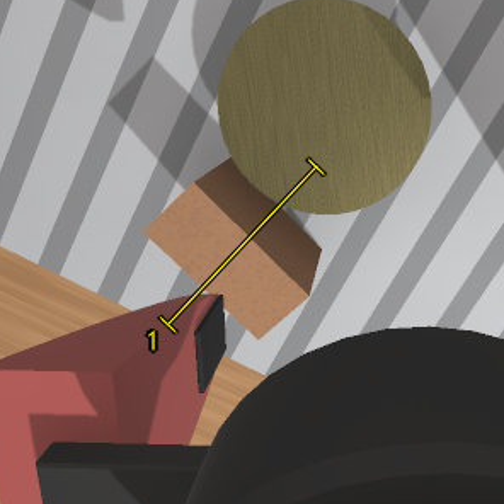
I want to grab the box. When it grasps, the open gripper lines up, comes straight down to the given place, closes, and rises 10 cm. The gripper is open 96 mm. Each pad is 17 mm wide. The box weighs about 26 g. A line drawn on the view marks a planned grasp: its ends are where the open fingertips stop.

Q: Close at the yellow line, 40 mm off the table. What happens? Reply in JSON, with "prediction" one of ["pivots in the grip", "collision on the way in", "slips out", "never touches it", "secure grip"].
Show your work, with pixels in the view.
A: Open fingertips: (167, 324) and (316, 166)
Way in: clear.
The fingers overlap it by 18 mm from their tips.
Width at the pads: 29 mm
Once gripped, the pads press on it head-on.
Weight: about 26 g
Center of mass: (243, 241), 1 mm horizontally from the middle of where it's gripped
The pads can hold that.
Answer: {"prediction": "secure grip"}
